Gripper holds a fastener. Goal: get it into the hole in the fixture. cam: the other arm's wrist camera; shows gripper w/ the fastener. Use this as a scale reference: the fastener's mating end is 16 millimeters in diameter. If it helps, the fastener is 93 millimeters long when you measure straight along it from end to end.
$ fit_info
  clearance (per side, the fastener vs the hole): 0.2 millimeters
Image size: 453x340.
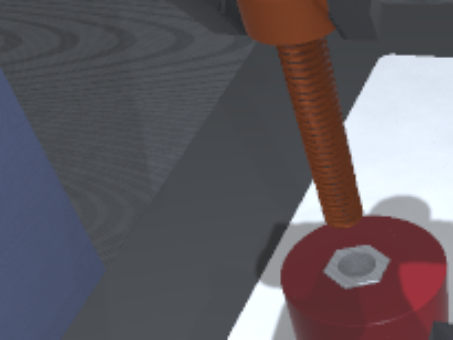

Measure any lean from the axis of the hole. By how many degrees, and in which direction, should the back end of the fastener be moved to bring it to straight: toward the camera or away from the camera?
5°, away from the camera
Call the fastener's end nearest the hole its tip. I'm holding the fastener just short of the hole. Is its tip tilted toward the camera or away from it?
Away from the camera.
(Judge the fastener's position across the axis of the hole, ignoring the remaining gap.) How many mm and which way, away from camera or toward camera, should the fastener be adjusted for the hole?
2.6 mm away from the camera.
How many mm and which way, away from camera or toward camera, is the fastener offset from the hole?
2.6 mm toward the camera.
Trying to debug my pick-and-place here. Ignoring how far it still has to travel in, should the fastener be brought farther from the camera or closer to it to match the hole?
Farther
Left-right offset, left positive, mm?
2.0 mm
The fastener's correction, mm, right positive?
2.0 mm
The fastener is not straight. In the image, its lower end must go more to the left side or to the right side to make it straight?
left
